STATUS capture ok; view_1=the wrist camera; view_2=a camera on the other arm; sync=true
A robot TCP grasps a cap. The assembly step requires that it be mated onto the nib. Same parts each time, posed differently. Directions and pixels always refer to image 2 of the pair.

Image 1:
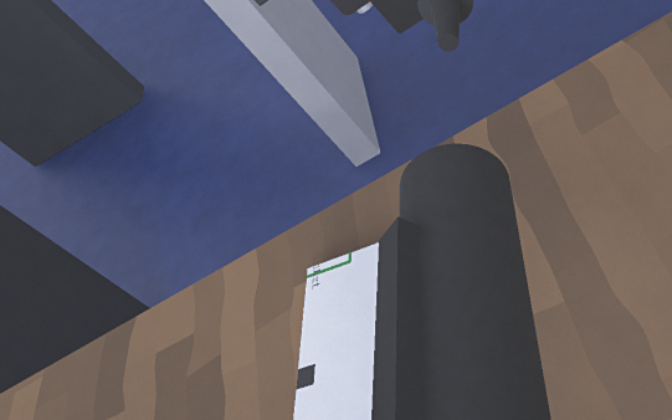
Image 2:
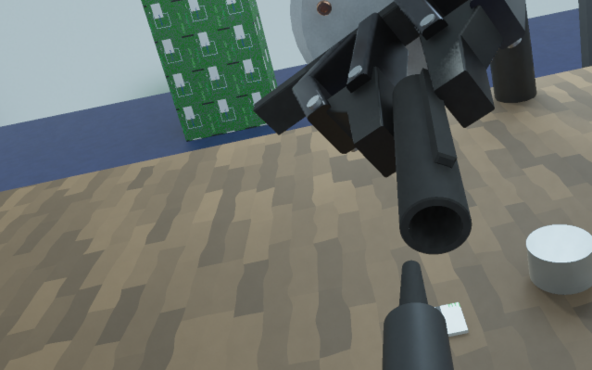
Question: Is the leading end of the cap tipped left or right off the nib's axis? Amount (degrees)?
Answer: 0.5° right
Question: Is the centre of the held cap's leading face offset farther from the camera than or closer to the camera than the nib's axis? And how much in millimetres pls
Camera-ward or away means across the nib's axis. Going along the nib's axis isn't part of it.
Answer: 7.4 mm farther
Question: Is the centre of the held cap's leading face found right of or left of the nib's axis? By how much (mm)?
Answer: 4.5 mm right
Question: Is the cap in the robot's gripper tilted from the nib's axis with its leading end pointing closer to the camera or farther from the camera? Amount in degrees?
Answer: 0.2° farther
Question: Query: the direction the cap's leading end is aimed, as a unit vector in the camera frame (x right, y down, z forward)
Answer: [0.01, 0.46, -0.89]

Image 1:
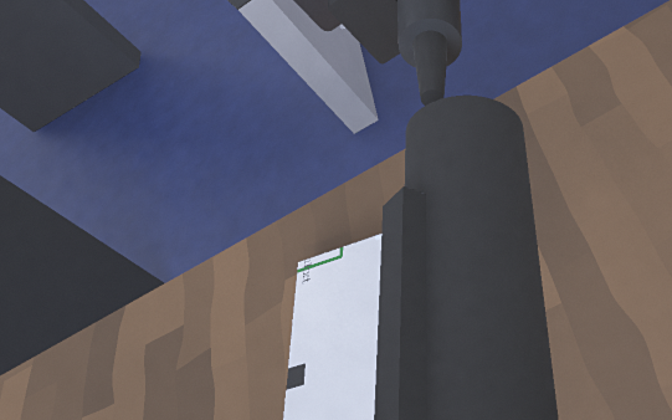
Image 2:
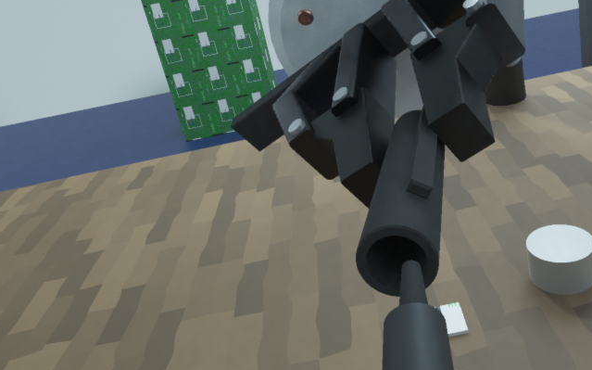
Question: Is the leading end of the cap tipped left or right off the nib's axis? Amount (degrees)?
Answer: 6.7° left
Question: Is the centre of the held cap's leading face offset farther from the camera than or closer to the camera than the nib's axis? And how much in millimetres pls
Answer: 2.9 mm farther
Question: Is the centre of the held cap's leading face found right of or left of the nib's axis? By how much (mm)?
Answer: 2.1 mm left
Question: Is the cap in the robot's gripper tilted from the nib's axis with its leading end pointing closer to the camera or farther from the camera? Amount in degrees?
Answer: 8.1° closer
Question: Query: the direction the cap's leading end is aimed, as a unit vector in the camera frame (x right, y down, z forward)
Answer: [-0.12, 0.33, -0.93]

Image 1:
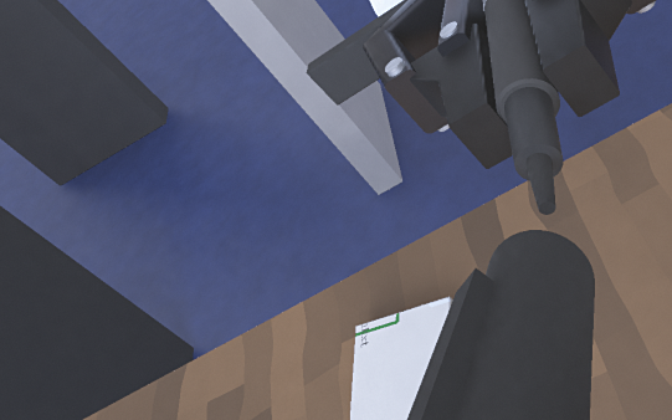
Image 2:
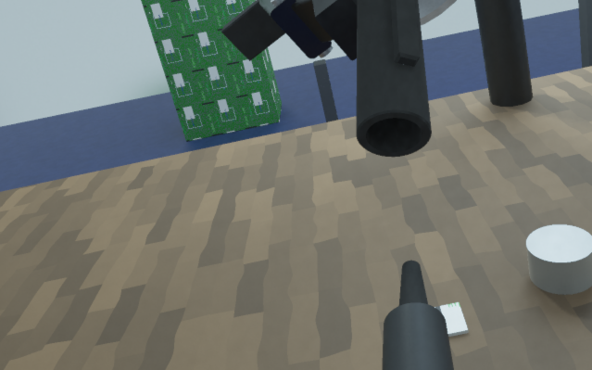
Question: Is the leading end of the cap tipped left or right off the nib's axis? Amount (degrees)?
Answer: 0.1° right
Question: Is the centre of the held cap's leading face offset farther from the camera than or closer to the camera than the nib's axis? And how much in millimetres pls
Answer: 9.6 mm closer
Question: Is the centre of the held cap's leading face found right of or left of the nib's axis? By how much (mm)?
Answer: 1.6 mm left
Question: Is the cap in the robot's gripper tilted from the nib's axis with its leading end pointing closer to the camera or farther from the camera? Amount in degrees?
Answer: 22.9° farther
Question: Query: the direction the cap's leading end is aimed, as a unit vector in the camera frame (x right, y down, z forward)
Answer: [0.02, 0.77, -0.64]
